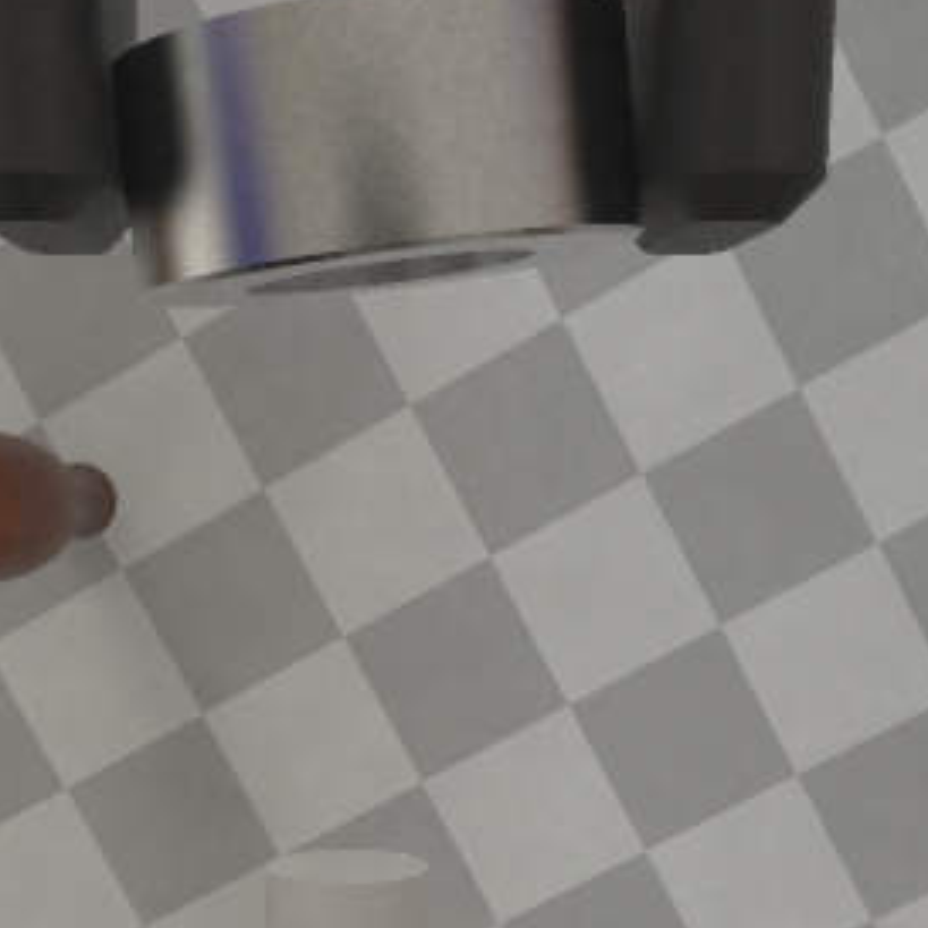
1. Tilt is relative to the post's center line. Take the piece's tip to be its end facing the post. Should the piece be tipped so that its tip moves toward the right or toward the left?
Its tip should move toward the left.

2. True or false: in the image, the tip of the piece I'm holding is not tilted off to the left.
True

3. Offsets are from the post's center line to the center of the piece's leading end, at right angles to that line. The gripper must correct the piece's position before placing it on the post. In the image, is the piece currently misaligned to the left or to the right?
To the right

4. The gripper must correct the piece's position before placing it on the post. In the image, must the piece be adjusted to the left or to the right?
To the left

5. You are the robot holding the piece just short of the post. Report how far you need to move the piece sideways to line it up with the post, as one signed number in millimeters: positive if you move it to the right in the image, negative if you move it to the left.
-2 mm

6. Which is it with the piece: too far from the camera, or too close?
Too far from the camera, 3 mm.

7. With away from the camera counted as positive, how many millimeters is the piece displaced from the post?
3 mm
